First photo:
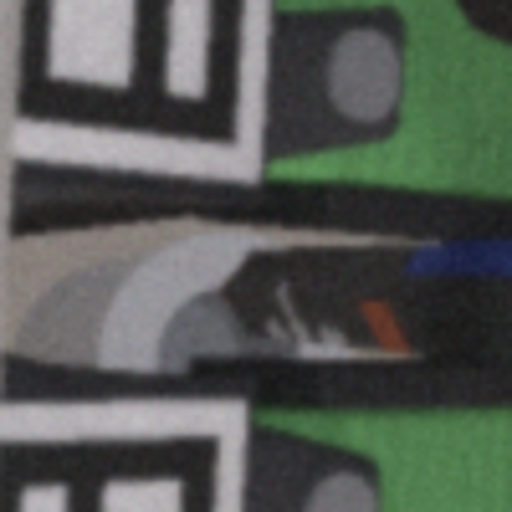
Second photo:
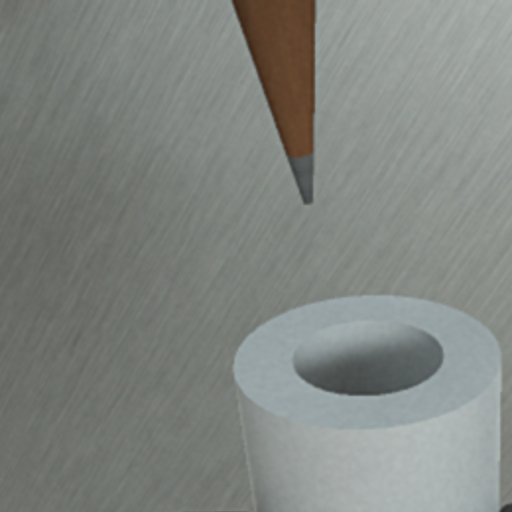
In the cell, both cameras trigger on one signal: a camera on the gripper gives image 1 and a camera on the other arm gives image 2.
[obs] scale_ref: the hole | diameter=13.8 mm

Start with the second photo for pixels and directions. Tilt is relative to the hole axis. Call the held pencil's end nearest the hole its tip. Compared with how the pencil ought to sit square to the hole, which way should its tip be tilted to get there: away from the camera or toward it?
Toward it
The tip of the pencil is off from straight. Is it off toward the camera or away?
away
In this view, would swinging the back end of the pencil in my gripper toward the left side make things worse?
Yes
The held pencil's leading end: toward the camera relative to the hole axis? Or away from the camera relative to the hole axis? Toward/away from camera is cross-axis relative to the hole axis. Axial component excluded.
Away
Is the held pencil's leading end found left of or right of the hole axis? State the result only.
Left
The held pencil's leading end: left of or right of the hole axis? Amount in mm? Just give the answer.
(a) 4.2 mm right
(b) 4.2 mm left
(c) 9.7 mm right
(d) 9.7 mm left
b
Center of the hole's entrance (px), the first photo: [229, 358]
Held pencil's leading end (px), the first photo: [222, 290]
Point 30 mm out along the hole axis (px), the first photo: [333, 348]
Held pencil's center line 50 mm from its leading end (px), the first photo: [382, 297]
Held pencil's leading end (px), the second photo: [308, 202]
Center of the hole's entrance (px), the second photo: [368, 356]
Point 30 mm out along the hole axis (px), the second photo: [344, 6]
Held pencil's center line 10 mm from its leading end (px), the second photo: [289, 89]
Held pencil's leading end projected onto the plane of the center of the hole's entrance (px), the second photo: [320, 328]
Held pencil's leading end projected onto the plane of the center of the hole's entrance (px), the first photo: [184, 297]
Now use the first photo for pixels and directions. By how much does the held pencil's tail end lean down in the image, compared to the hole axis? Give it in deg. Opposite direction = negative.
3
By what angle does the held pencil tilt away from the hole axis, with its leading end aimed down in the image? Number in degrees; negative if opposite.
-3
